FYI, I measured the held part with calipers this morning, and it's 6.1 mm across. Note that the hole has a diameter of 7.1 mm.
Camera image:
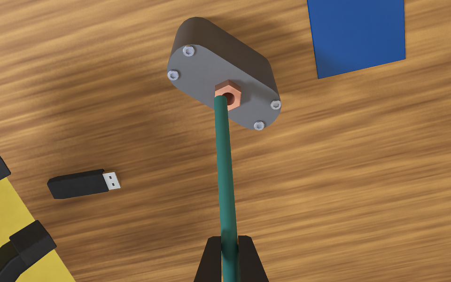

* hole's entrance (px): (227, 99)
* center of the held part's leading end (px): (220, 99)
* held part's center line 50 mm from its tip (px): (226, 192)
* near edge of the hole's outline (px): (227, 92)
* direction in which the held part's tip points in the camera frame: [-0.05, -0.80, 0.60]
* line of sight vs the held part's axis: 47°
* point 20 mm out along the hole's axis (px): (228, 118)
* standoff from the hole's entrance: 9.5 mm
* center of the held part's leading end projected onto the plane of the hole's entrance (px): (220, 91)
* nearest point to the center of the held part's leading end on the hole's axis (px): (228, 107)
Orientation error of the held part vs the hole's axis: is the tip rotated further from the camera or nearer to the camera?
nearer
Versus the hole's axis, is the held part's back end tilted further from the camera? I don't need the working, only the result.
yes
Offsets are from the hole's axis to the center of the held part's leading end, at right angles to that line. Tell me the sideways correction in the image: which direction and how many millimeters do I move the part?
Right, 3.6 mm
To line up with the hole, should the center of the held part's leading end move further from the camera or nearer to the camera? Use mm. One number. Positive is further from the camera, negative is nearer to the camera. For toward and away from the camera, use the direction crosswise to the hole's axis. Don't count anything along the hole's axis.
4.3
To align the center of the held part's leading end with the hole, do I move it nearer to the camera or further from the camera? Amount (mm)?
further, 4.3 mm
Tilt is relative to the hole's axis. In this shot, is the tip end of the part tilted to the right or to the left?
It's tilted to the left.
